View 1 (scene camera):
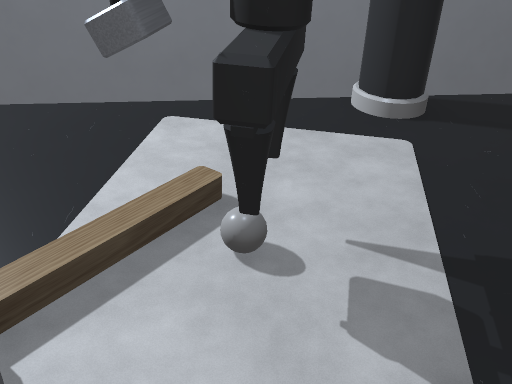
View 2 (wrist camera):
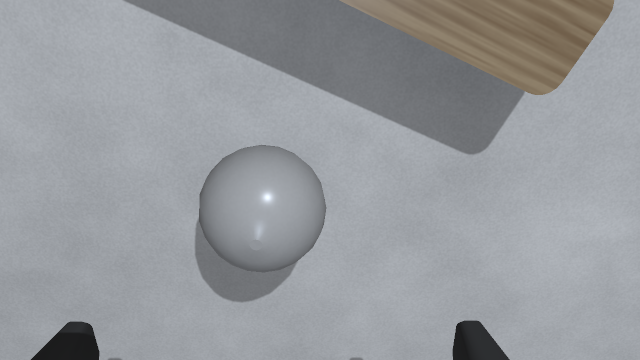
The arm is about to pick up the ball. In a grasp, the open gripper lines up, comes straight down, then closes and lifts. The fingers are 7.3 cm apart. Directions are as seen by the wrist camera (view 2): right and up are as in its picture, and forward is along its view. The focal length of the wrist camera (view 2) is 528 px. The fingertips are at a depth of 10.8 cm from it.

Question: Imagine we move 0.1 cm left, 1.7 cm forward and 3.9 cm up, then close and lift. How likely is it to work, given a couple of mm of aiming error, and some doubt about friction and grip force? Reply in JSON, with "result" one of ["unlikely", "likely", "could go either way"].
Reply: {"result": "unlikely"}
